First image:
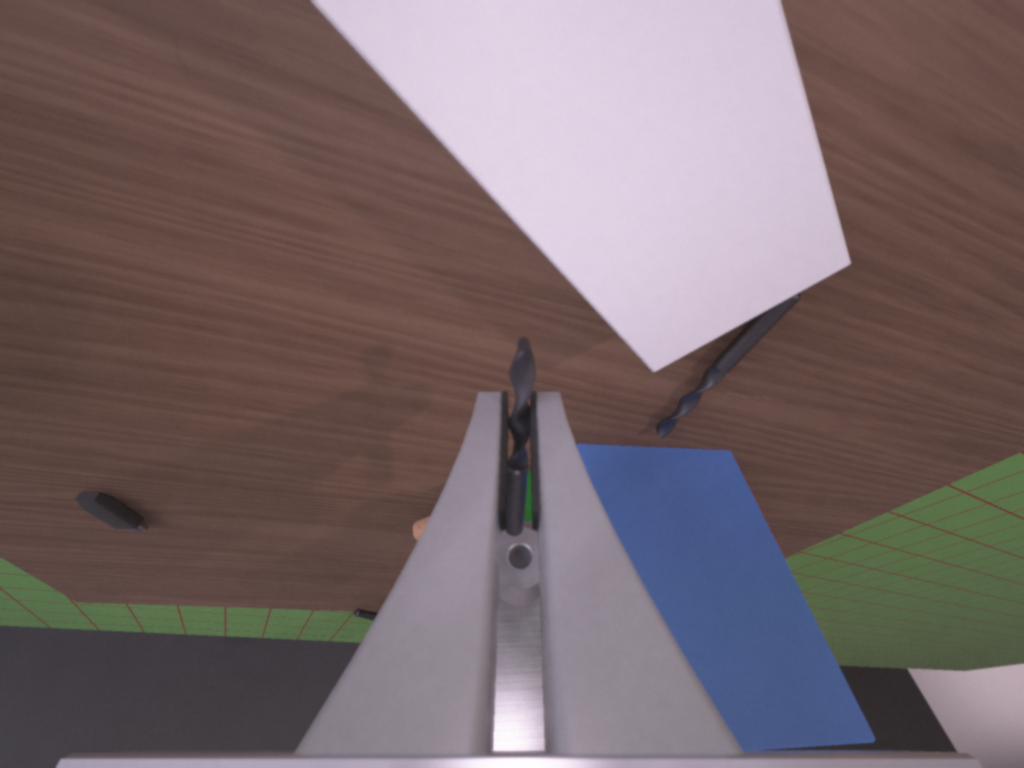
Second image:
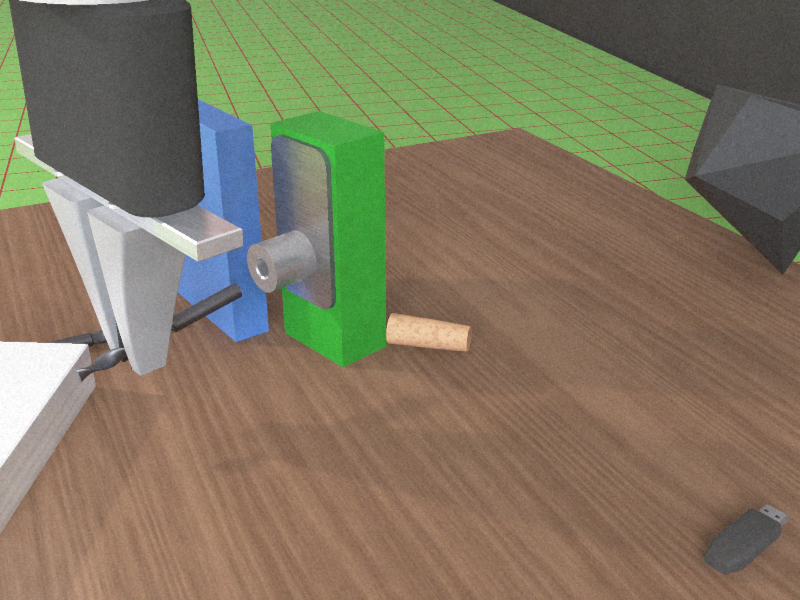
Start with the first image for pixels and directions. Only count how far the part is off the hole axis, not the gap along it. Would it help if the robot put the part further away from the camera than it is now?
No

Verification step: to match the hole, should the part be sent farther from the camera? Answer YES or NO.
NO

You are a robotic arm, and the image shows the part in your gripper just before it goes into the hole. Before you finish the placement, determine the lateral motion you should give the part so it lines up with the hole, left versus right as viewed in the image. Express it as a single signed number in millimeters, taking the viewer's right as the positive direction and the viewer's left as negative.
+2.3 mm

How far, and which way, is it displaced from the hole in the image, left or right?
2.3 mm left

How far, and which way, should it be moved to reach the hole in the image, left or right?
2.3 mm right

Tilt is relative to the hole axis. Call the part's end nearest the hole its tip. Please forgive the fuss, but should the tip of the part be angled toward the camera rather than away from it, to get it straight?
No

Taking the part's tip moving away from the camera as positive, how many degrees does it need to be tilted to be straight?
9°
